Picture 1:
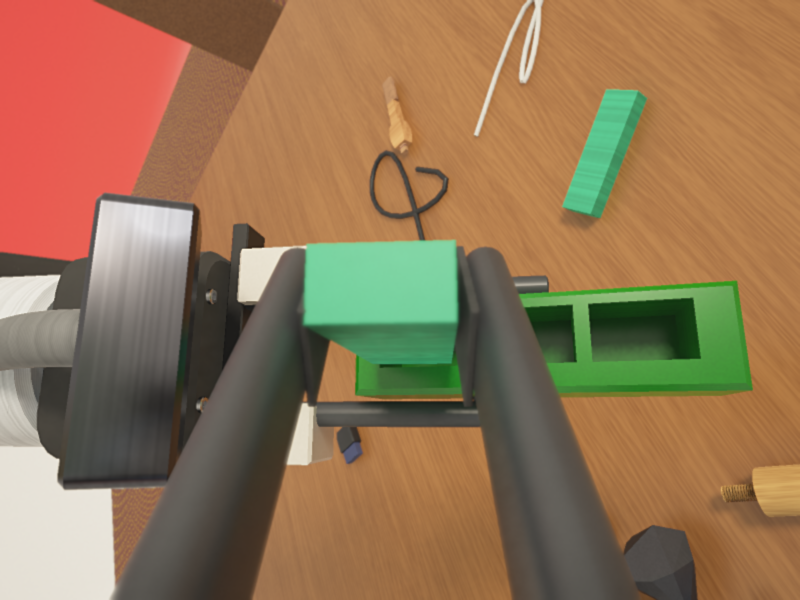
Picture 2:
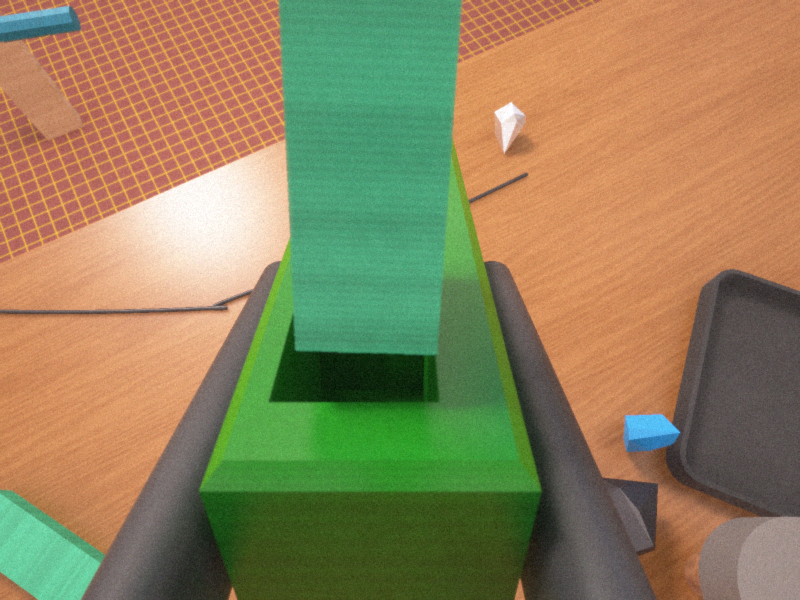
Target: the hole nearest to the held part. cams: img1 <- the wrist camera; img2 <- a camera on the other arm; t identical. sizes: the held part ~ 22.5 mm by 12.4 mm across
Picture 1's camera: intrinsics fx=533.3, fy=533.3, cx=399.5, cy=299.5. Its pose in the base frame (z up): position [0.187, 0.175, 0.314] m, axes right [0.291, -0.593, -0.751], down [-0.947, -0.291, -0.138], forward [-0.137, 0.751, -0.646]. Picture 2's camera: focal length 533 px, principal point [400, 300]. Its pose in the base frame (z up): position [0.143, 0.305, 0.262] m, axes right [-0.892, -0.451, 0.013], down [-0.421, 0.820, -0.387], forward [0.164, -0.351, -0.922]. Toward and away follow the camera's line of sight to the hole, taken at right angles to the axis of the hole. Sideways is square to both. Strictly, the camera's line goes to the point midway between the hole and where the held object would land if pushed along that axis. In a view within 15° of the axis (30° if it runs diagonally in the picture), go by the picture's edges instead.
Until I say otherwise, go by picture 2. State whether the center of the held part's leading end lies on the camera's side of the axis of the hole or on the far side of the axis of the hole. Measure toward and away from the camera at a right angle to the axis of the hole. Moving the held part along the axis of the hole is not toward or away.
camera's side
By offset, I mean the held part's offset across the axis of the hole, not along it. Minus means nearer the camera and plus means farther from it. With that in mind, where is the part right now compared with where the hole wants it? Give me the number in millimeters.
-2 mm
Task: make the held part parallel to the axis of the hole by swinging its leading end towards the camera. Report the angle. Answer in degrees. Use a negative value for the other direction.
-12
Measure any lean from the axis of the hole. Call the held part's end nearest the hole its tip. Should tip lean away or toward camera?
away
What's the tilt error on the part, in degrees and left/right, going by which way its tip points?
3° left
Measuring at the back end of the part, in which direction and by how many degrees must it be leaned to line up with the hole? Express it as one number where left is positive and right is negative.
+3°
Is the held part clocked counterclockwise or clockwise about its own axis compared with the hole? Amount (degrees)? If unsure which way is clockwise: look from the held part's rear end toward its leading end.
0 degrees
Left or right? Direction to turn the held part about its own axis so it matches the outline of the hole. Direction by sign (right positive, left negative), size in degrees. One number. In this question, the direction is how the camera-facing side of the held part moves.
0
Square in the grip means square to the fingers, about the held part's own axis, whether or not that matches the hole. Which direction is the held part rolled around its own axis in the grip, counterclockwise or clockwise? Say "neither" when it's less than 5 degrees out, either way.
neither
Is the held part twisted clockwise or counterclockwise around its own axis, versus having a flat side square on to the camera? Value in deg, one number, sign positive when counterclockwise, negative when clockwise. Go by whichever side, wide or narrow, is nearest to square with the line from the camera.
-2
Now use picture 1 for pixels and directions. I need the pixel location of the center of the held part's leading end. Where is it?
[412, 342]
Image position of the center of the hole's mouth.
[421, 339]
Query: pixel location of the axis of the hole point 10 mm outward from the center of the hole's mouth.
[412, 334]
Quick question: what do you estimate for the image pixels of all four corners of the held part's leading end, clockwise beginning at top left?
[373, 322], [450, 320], [451, 363], [373, 364]
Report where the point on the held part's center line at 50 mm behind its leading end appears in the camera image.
[396, 314]
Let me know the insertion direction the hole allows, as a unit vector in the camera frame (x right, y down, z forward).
[0.28, 0.22, 0.93]
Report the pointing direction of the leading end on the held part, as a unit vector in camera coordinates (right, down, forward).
[0.08, 0.19, 0.98]
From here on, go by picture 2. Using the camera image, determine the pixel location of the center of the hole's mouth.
[362, 318]
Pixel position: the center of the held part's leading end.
[372, 303]
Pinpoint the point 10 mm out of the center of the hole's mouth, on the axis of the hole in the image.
[358, 241]
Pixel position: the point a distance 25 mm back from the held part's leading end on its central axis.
[376, 44]
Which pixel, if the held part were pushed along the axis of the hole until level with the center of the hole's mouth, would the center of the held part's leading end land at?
[373, 329]
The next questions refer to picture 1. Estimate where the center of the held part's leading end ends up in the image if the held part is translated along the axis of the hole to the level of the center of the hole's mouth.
[415, 344]
